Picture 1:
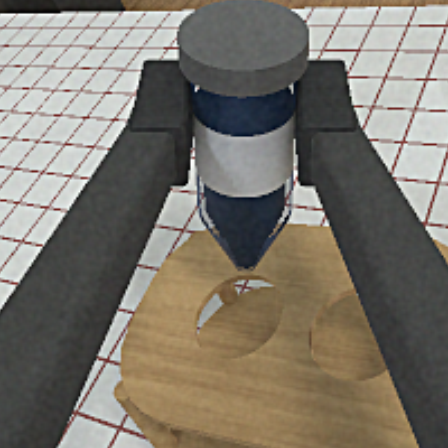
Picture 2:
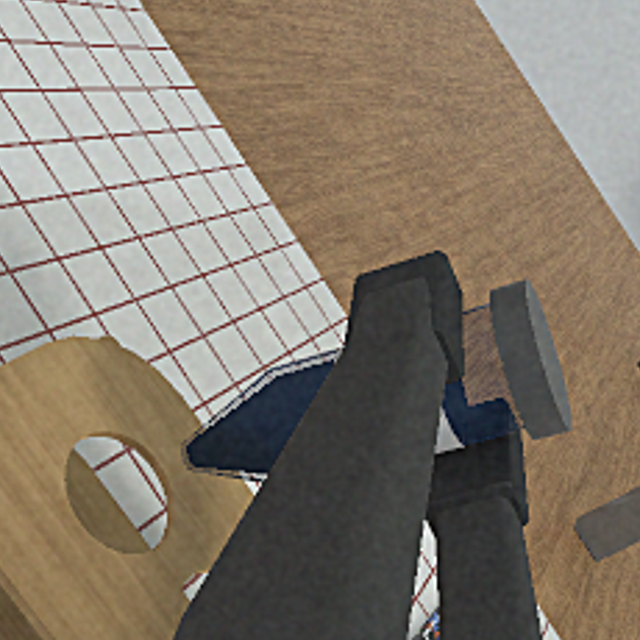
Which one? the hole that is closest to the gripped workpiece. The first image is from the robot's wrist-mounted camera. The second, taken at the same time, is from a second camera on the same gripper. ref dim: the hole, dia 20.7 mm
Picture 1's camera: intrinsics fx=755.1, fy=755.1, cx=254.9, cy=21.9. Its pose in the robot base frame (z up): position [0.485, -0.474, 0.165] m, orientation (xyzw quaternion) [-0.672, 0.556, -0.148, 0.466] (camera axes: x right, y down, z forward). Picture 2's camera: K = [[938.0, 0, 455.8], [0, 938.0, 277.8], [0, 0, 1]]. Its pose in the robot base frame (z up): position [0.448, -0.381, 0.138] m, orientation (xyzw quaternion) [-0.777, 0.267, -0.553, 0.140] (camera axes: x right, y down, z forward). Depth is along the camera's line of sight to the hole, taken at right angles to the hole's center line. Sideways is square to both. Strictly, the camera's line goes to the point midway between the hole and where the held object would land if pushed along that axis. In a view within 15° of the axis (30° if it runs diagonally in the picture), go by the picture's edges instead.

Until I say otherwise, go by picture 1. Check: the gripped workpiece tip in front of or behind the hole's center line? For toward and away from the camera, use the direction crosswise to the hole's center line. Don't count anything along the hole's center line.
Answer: Behind
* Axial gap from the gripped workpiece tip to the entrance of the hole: 8.0 mm
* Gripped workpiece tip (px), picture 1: (245, 263)
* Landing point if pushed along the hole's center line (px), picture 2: (156, 477)
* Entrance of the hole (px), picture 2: (122, 491)
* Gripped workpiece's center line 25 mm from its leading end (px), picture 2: (331, 415)
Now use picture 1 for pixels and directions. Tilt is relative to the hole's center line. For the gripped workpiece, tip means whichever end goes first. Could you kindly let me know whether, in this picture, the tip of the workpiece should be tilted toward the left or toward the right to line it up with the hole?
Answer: The tip should be tilted toward the right.
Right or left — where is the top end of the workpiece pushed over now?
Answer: It is pushed over to the right.
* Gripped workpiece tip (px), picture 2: (189, 455)
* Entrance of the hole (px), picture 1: (238, 314)
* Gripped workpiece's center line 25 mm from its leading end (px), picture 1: (244, 179)
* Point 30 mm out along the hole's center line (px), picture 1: (188, 226)
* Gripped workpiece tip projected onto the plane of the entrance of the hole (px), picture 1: (257, 285)
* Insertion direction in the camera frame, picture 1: [0.32, 0.79, 0.52]
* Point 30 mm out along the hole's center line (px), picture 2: (258, 401)
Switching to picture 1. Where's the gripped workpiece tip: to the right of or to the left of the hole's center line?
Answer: Right
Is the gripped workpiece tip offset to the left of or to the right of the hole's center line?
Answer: Right
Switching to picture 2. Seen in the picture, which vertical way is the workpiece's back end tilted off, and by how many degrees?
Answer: Down, 16°
